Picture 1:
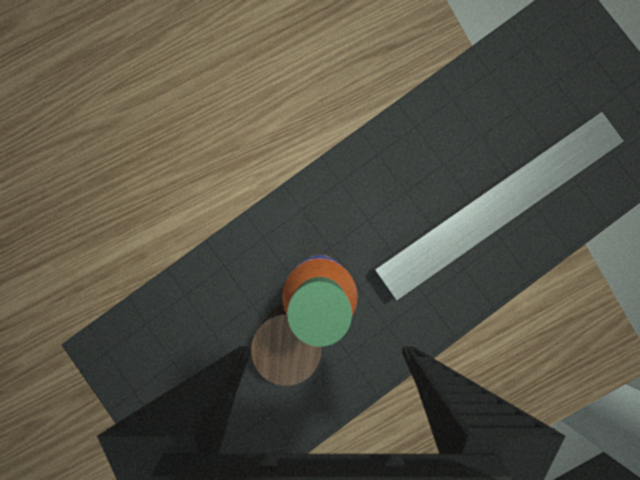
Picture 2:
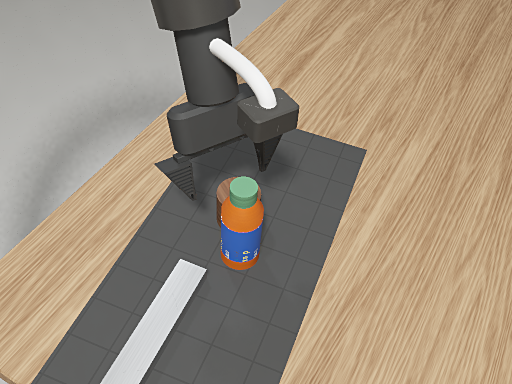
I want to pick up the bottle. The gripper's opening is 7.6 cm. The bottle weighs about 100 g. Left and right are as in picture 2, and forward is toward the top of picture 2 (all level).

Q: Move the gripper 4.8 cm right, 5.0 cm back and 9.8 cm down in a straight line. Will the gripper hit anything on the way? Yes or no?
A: Yes
